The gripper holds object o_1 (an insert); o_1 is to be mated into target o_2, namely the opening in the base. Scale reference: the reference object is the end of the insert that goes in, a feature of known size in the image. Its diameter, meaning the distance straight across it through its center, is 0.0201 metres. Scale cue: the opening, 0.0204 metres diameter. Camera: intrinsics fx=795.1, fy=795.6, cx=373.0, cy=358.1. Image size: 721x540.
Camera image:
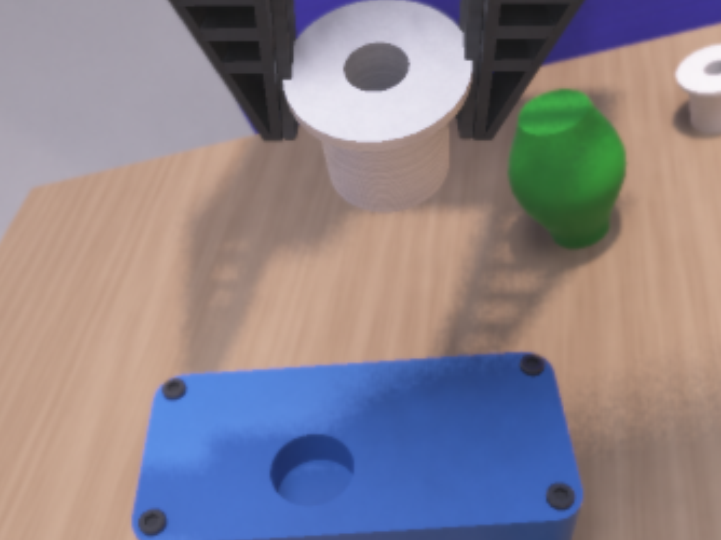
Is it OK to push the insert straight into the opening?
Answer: Not yet. Tilt the insert's back end 4° right and 14° away from the camera, pivoting on its leading end. Move the insert 23 mm left and 4 mm toward the camera. Then guide it straight in.
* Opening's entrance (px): (312, 468)
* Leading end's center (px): (388, 162)
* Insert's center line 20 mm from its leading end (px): (377, 72)
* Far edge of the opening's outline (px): (308, 434)
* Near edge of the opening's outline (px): (315, 505)
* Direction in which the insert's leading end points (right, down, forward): [0.10, 0.43, 0.90]
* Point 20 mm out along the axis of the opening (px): (301, 419)
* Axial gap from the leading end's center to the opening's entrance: 82 mm
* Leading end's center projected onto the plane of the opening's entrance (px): (405, 441)
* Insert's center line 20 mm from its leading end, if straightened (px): (381, 49)
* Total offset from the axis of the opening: 24 mm
